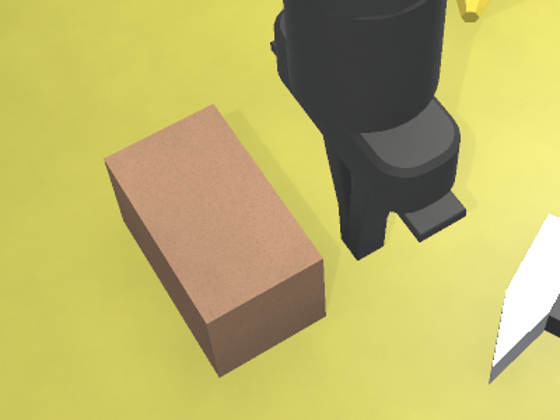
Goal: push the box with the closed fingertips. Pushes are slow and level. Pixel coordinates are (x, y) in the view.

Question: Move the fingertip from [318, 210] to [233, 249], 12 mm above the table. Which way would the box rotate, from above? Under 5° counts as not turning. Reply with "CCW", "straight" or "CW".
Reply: straight
